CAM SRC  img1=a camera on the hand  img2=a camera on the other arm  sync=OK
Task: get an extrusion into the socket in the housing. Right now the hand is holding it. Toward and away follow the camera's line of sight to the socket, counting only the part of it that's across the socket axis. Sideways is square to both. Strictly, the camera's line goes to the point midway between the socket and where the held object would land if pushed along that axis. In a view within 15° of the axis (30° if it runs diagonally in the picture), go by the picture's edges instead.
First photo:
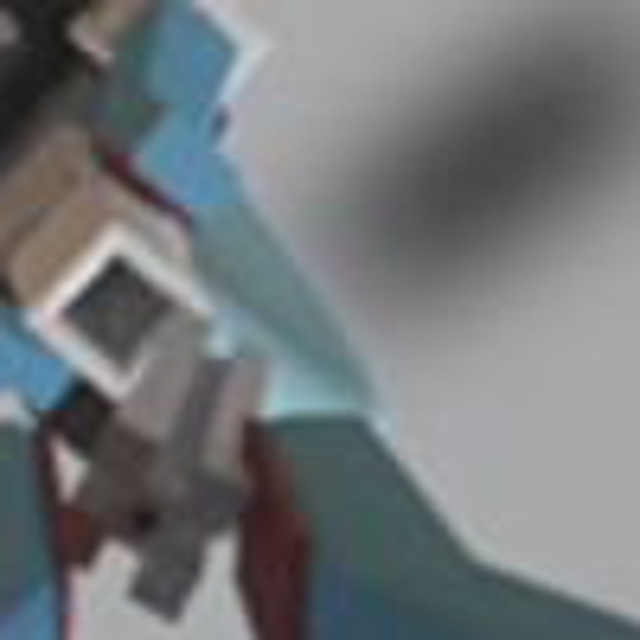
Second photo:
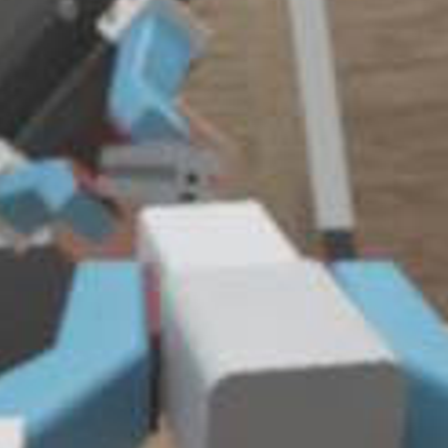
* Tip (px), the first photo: (203, 371)
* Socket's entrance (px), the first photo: (117, 313)
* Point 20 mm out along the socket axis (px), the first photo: (146, 375)
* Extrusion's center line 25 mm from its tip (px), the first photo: (188, 410)
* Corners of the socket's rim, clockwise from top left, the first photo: (115, 252), (180, 308), (119, 372), (54, 317)
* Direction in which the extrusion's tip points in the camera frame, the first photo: [0.19, -0.08, 0.98]
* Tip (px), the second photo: (191, 178)
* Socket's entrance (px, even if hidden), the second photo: (198, 262)
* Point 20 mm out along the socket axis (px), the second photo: (167, 205)
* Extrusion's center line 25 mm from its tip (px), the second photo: (160, 177)
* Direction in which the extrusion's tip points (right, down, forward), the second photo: [0.14, -0.02, -0.99]
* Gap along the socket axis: 27.8 mm
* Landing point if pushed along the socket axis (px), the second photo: (239, 252)
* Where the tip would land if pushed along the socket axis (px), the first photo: (156, 284)
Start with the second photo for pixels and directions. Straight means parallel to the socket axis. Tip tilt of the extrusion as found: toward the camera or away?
As found, the tip is tilted 17.2° toward the camera.
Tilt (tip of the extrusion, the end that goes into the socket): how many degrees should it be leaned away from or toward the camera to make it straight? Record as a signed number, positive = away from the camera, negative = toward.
17.2°
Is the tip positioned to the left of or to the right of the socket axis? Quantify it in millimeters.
5.2 mm right
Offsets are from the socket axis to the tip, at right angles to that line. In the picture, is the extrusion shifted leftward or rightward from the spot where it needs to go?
It's shifted rightward.
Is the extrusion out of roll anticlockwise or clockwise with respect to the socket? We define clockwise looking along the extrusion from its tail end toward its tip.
Anticlockwise
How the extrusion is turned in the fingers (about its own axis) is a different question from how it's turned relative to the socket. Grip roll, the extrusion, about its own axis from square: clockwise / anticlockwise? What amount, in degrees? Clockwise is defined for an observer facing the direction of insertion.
29.1 degrees clockwise
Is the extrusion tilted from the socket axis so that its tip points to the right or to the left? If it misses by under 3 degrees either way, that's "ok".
Right
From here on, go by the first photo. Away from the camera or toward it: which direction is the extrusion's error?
Toward the camera.
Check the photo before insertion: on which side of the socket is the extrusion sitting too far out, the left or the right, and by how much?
The right, 5.4 mm
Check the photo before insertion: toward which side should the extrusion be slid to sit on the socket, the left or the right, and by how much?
The left, 5.4 mm
